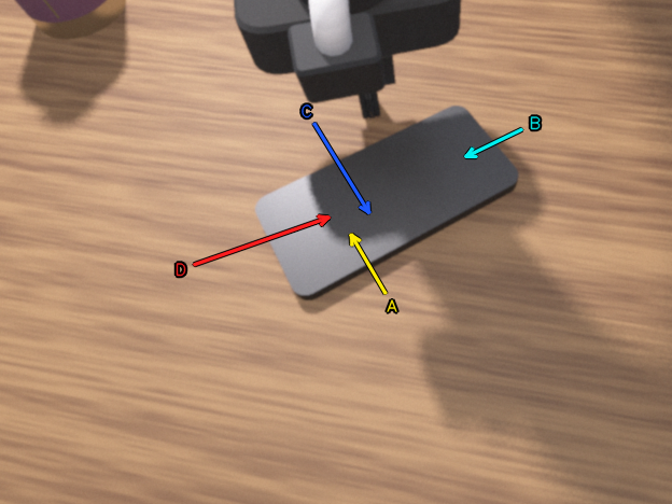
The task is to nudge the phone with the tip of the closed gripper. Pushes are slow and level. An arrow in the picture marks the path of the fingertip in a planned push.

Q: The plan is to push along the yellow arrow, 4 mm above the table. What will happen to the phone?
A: It slides, and turns clockwise by about 20° (seen from above).

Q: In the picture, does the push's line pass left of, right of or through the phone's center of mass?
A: Left of it

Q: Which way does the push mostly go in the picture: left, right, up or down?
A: up
